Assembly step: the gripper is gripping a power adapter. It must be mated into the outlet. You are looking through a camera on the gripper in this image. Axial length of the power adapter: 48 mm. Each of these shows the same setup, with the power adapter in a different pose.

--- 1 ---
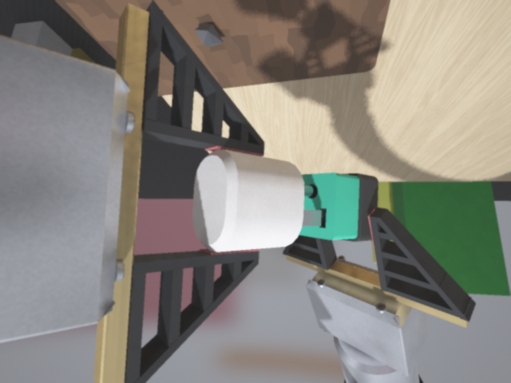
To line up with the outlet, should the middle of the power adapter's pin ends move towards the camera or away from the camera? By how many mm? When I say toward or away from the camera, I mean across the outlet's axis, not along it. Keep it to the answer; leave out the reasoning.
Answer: 0.0 mm
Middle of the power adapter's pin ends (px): (308, 204)
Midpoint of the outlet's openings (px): (311, 205)
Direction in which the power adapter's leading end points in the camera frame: [0.78, 0.06, 0.62]

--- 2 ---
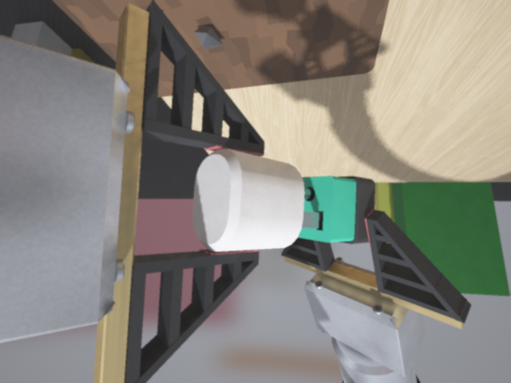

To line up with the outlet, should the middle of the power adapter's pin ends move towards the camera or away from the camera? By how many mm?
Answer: Away, 0.2 mm
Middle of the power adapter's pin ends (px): (306, 207)
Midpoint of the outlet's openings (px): (308, 207)
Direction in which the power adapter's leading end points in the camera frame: [0.75, 0.09, 0.66]

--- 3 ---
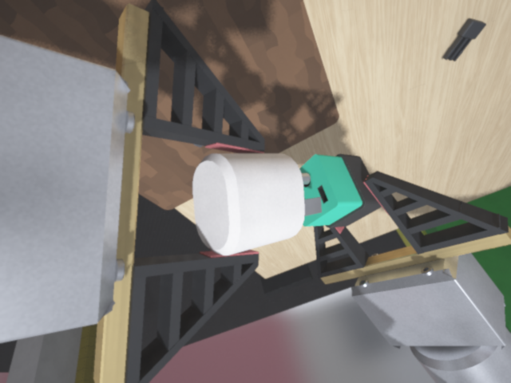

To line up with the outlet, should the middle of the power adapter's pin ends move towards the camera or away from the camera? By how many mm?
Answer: Away, 8.7 mm
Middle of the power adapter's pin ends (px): (307, 192)
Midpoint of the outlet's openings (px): (310, 191)
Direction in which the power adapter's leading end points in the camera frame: [0.76, -0.09, 0.64]

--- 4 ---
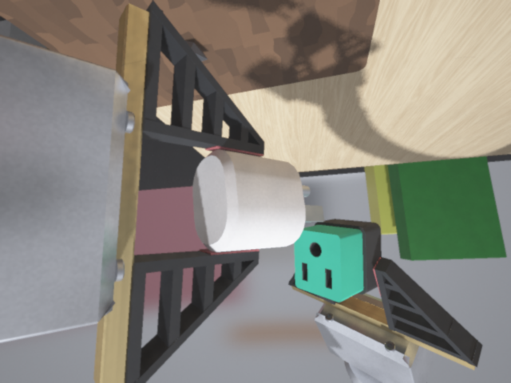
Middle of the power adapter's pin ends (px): (308, 204)
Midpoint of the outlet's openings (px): (315, 263)
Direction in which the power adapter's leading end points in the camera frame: [0.78, 0.06, 0.62]

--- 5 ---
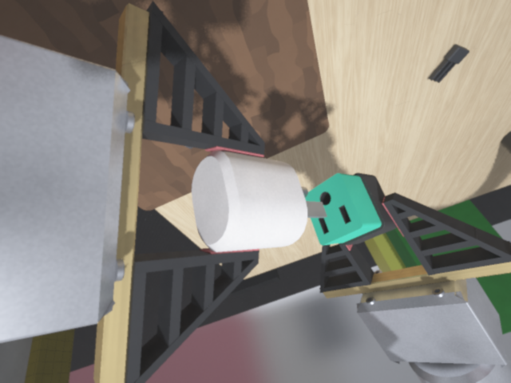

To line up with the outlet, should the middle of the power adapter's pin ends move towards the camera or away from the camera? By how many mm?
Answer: Away, 1.4 mm
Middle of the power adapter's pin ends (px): (308, 204)
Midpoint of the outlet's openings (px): (329, 209)
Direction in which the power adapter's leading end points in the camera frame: [0.78, 0.06, 0.62]

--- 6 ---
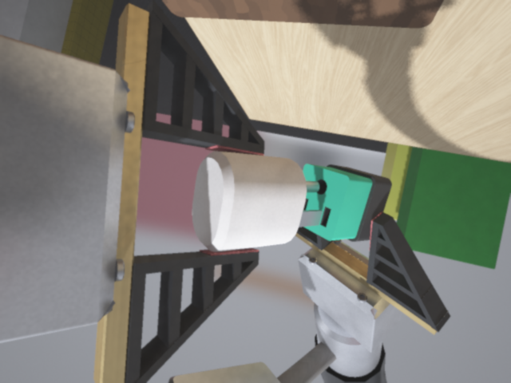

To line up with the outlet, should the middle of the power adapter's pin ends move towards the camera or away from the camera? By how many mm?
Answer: Towards, 0.4 mm
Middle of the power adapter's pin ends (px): (312, 200)
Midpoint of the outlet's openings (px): (317, 200)
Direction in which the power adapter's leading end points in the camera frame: [0.82, 0.01, 0.57]

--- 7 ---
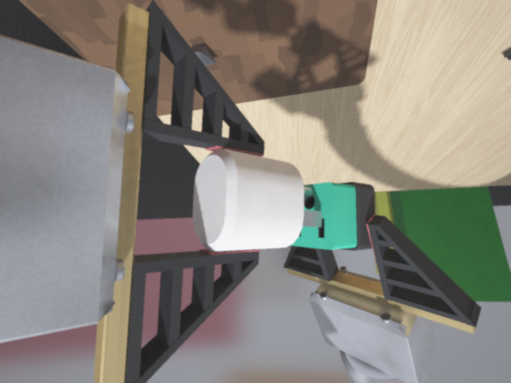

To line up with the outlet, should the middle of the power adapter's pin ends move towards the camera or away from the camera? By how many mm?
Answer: Away, 0.9 mm
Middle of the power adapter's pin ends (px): (308, 206)
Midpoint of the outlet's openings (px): (309, 215)
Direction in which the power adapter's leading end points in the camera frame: [0.78, 0.08, 0.62]
